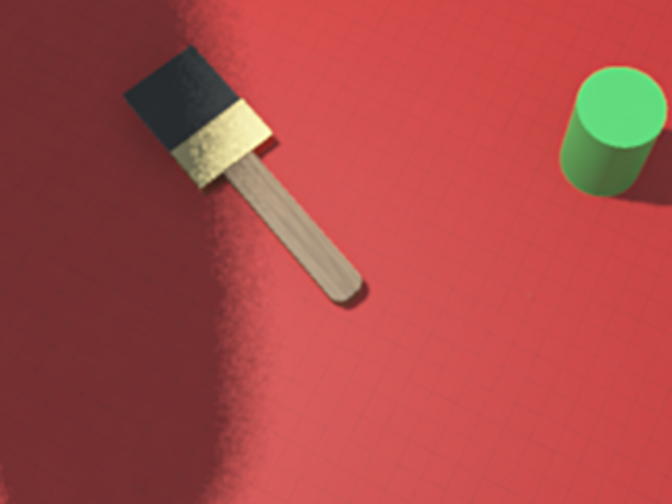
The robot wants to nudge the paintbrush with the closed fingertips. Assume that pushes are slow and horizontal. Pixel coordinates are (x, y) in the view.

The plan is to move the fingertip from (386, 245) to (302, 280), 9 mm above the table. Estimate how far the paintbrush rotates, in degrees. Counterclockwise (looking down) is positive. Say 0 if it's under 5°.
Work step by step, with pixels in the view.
In the view, it goes mostly left.
The center of mass is at (233, 159).
The push's line passes below the center of mass.
Pushing left, below the center of mass, turns it clockwise.
Answer: -15
